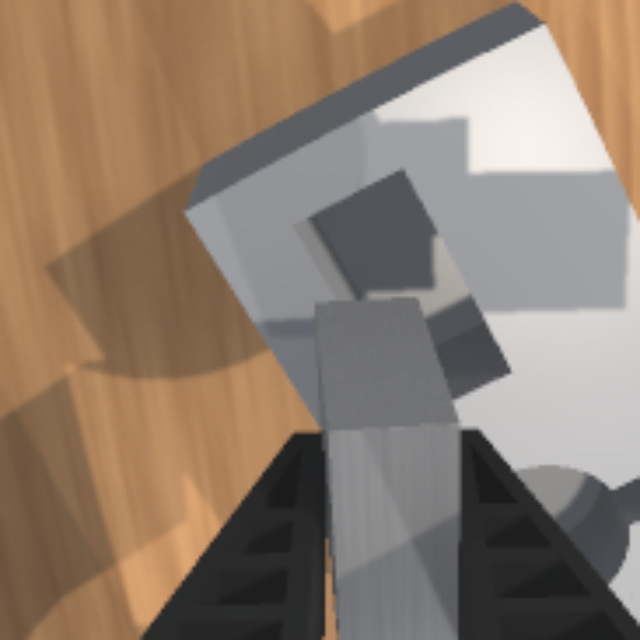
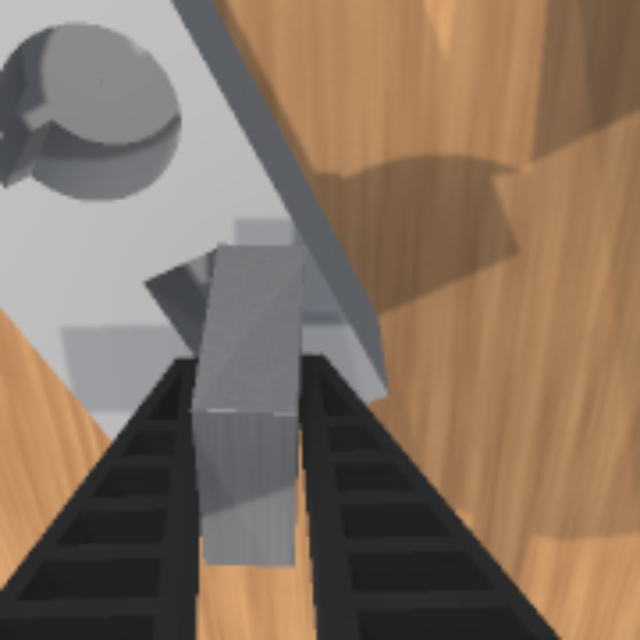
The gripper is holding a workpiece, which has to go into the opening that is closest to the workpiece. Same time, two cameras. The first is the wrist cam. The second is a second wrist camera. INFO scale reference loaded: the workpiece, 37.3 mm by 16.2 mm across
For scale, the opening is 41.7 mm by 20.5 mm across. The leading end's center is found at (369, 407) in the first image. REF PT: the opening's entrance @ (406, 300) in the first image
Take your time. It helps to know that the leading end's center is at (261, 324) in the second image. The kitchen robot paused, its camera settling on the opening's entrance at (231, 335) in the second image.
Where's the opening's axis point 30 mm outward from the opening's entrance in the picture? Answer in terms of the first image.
(418, 373)

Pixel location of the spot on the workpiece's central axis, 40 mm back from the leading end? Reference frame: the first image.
(392, 531)

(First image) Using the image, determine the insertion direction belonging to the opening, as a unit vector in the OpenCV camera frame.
[-0.04, -0.52, 0.85]

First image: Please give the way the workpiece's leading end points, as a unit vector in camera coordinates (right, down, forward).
[-0.09, -0.50, 0.86]

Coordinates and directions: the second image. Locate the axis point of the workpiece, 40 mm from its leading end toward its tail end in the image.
(249, 466)

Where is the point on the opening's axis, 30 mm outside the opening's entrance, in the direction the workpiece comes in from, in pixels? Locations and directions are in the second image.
(226, 425)

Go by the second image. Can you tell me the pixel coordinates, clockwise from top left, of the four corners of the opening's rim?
(142, 282), (227, 243), (313, 384), (235, 414)

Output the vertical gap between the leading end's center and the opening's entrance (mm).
14 mm

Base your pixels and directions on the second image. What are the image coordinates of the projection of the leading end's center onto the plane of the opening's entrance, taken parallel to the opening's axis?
(262, 285)

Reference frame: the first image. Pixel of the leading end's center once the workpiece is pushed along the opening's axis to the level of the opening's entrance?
(366, 371)

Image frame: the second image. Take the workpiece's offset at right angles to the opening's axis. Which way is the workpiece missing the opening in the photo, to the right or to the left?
It's missing it to the right.

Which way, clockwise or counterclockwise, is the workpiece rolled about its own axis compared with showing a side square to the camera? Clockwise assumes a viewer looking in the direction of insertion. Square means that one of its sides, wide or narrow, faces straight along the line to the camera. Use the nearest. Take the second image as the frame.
Counterclockwise

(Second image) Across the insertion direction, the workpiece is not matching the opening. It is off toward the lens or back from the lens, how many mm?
Toward the lens, 13 mm.

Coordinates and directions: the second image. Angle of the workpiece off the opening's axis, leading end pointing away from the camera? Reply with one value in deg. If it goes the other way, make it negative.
-2

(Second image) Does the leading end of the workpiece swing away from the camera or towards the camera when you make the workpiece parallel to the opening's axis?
Away

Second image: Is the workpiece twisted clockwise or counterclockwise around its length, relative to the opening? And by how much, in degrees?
Clockwise, 26 degrees
